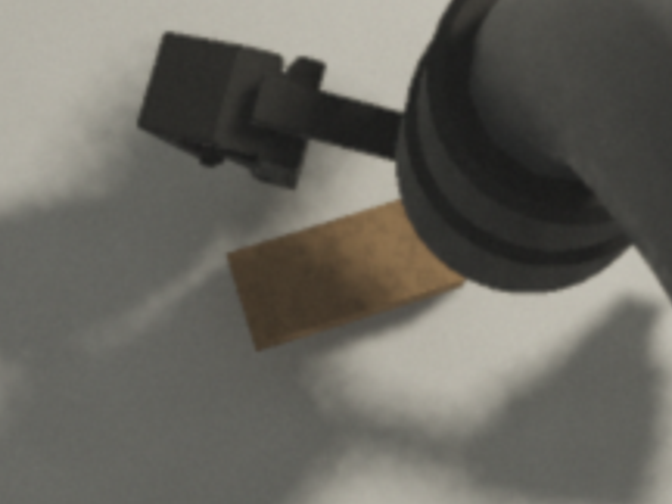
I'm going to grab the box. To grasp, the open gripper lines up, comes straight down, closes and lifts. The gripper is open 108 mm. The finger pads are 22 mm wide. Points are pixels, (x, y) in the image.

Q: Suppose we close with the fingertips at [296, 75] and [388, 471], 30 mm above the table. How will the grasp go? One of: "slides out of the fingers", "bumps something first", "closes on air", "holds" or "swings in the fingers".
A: closes on air
